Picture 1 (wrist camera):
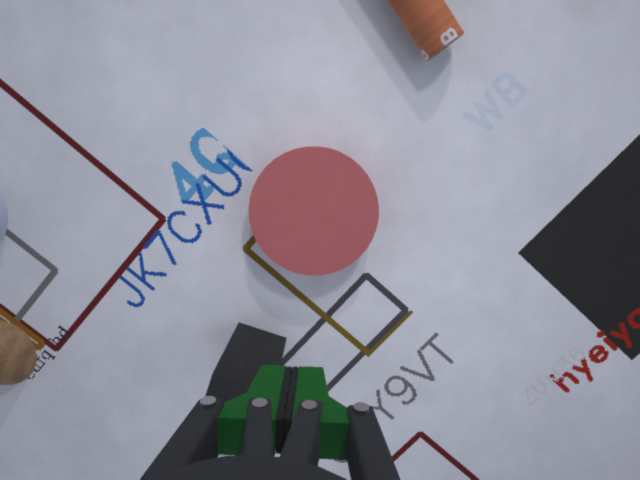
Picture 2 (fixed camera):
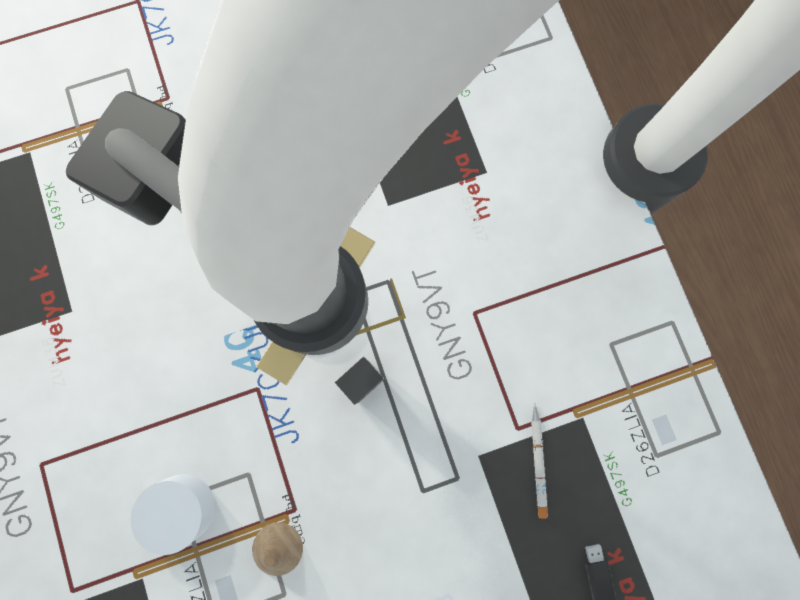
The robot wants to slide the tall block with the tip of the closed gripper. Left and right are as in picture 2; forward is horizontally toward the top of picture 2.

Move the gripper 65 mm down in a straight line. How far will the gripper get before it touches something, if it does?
All the way
